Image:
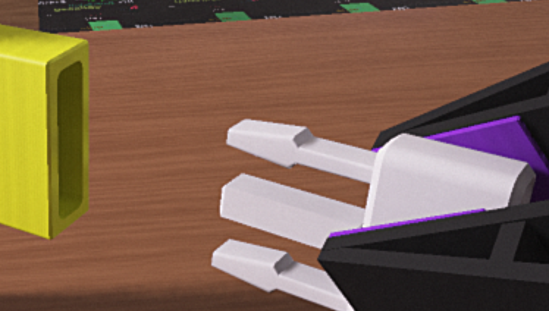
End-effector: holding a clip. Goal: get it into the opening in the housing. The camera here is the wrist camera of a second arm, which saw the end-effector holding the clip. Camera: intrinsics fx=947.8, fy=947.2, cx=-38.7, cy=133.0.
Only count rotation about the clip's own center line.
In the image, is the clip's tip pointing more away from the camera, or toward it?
away
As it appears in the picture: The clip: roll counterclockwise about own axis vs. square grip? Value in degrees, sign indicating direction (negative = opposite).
-21.7
